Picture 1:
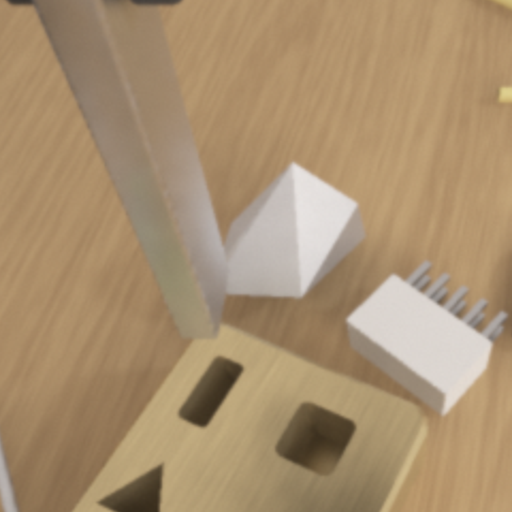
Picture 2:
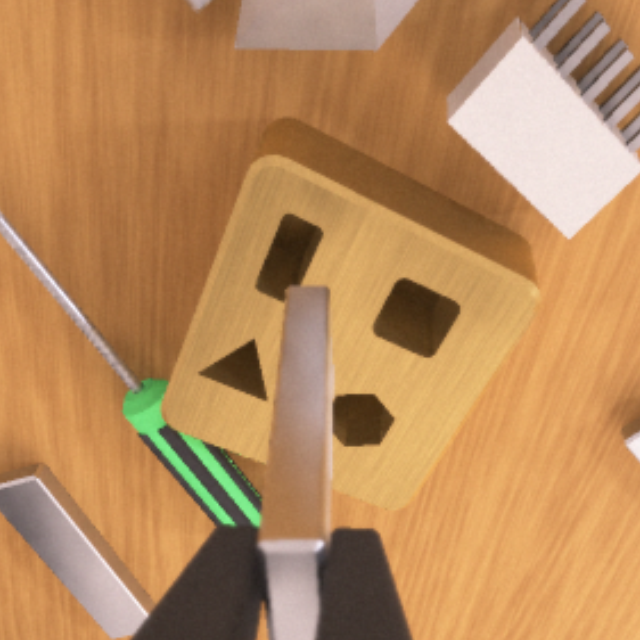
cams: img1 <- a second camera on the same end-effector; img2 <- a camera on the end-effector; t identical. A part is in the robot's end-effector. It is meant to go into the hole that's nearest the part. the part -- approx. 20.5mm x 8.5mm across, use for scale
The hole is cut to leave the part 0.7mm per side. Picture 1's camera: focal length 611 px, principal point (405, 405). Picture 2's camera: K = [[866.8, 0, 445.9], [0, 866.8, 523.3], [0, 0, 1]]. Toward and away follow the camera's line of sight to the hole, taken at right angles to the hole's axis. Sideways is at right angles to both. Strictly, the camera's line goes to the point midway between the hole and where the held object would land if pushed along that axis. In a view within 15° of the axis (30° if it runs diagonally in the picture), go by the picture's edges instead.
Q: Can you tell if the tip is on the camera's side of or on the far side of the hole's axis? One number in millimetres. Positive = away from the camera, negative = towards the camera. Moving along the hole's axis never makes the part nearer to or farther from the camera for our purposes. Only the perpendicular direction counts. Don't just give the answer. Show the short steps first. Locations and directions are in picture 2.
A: Picture 2: tip at (310, 331), hole at (288, 260)
Picture 1: tip at (206, 304), hole at (211, 390)
Let g be the gap along the axis, d the offset away from picture 2's camera, and s the offset to the right in picture 2
s ≈ 8.1 mm
In picture 2 it looks 12.0 mm out along the axis: 0.46 g + 0.89 d - 0.04 s = 12.0
In picture 1 it looks 17.4 mm out along the axis: 0.51 g - 0.54 d - 0.67 s = 17.4
Solving: g = 38.4 mm, d = -6.0 mm
Final answer: -6.0
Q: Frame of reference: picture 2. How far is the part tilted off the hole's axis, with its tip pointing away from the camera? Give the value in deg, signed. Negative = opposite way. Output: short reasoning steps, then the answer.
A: Tip at (310, 331)
50 mm back along its center line: (302, 477)
If it were straight, that would be at (279, 490)
The difference has a component of 17.5 px towards the camera
At about 4.73 px/mm, that's 17.5 / 4.73 = 3.7 mm
Its rear end leans asin(3.7 / 50) = 4° that way, so its tip points away from the camera
Final answer: 4
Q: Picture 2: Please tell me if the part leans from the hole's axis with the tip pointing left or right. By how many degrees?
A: 3° left
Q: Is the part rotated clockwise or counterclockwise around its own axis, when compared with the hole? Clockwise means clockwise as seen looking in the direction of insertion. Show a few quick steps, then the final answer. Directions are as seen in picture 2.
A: Across its tip, its midline runs from (295, 331) to (326, 331)
Matched to the hole, that would run from (296, 325) to (325, 337)
So it's rolled about 25° counterclockwise
Final answer: Counterclockwise
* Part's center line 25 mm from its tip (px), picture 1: (179, 226)
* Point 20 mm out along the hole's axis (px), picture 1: (188, 356)
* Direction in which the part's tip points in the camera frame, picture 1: [-0.08, 0.46, 0.88]
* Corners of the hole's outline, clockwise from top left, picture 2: (285, 210), (325, 230), (291, 306), (252, 288)
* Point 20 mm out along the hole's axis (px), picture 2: (277, 301)
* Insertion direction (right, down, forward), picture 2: [-0.01, -0.68, 0.74]
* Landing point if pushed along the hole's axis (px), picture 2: (327, 247)
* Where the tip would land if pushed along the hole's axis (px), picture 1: (245, 379)
